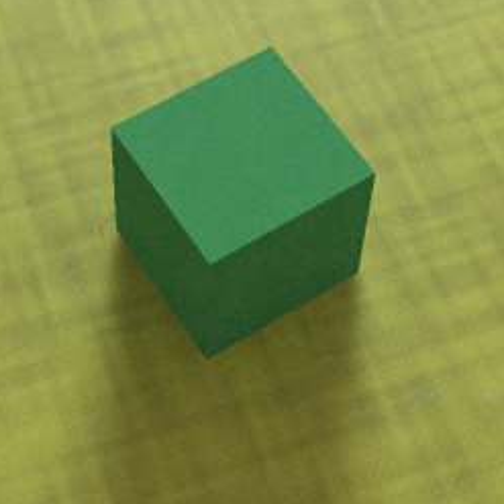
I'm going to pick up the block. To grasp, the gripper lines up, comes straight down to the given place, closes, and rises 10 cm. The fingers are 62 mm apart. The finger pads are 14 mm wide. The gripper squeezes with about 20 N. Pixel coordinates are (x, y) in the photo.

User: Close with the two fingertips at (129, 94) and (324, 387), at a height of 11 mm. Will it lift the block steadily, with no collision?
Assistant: Yes
